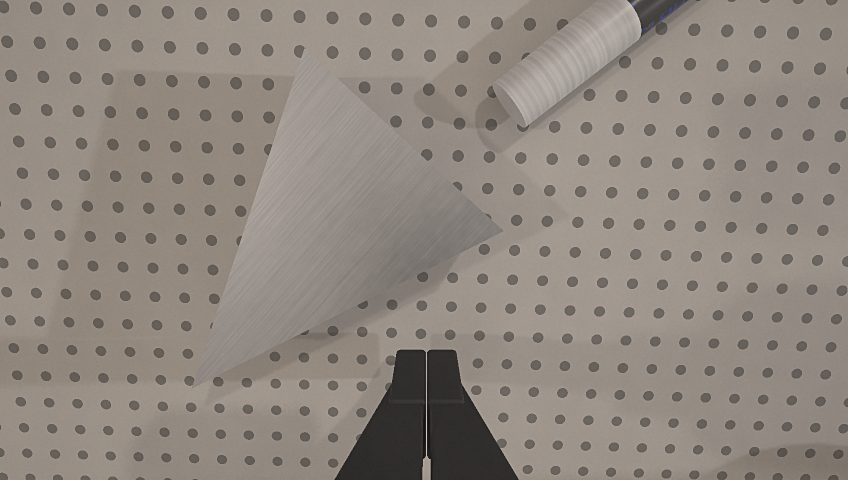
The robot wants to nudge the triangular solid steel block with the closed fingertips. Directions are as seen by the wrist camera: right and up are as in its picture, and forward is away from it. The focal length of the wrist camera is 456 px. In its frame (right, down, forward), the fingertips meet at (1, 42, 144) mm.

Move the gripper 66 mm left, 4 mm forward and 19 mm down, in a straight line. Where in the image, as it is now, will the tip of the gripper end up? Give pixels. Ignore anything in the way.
(221, 430)

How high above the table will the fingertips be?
15 mm

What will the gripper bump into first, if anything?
Nothing
